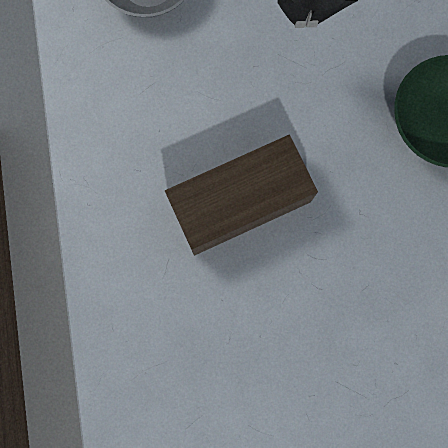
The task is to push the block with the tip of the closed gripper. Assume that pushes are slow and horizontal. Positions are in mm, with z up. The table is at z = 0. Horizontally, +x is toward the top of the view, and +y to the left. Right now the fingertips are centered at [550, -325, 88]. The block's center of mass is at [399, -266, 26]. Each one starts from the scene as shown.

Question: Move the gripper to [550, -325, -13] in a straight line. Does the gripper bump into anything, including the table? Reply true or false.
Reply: true

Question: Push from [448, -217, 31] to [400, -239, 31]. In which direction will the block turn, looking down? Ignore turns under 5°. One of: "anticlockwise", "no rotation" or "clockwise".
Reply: anticlockwise

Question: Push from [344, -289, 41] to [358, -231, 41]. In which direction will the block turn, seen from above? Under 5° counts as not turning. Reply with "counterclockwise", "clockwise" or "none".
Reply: clockwise

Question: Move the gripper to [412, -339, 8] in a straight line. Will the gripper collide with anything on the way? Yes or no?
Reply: Yes

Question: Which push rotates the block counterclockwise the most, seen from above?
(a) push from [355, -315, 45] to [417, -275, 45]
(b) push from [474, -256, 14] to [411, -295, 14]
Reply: (a)
